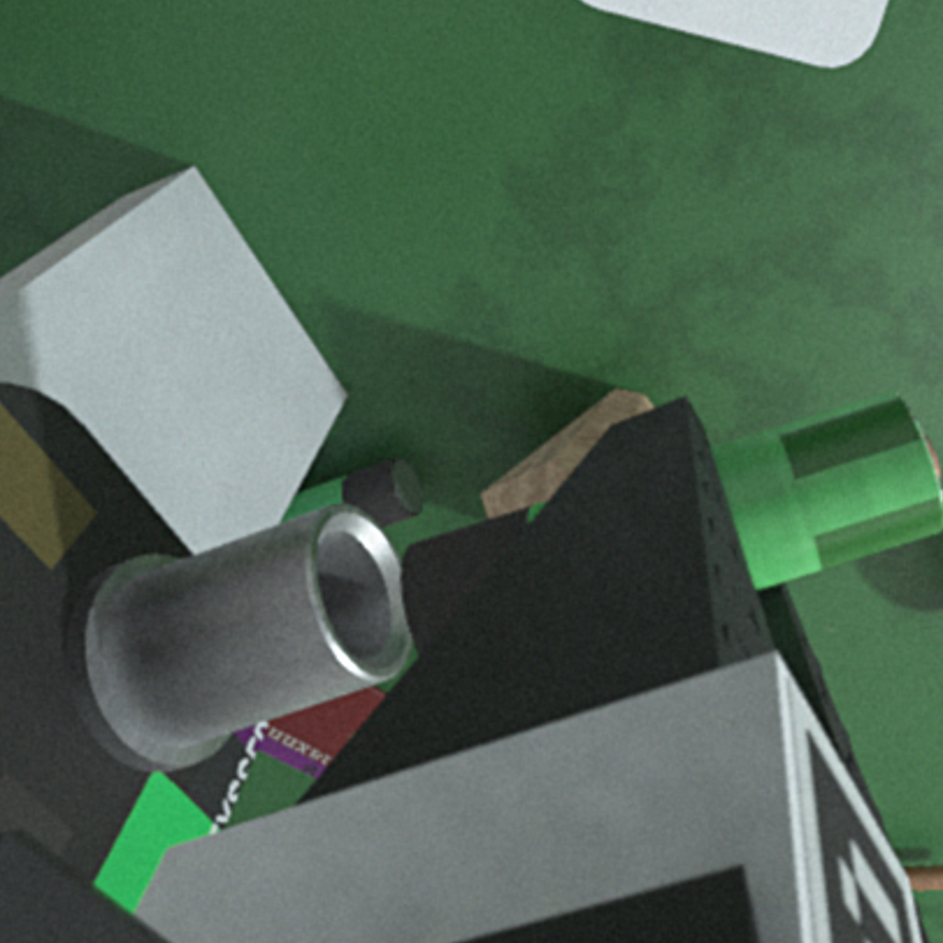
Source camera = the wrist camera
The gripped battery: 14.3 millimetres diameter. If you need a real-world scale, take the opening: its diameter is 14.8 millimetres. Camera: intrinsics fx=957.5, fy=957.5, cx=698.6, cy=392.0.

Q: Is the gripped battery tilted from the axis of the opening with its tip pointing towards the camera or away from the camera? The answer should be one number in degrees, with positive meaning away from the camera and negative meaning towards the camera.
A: -7
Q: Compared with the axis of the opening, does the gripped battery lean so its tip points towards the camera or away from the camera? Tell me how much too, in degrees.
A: Towards, 7 degrees
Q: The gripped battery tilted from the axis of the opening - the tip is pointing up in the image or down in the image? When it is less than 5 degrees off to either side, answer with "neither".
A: neither
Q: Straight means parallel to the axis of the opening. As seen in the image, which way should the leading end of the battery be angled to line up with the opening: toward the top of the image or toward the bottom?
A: bottom
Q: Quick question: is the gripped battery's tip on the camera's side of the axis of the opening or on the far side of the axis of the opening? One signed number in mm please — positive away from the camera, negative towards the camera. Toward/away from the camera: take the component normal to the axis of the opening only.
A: -11.3
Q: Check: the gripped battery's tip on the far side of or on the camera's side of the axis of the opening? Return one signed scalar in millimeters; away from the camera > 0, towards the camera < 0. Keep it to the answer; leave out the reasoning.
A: -11.3
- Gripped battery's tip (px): (429, 614)
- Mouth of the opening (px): (366, 589)
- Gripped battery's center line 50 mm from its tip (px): (918, 459)
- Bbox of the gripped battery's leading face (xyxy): [397, 543, 458, 687]
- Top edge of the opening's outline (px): (347, 526)
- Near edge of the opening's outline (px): (330, 600)
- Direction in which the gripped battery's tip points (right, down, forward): [-0.95, 0.30, 0.01]
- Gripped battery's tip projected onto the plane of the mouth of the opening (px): (322, 650)
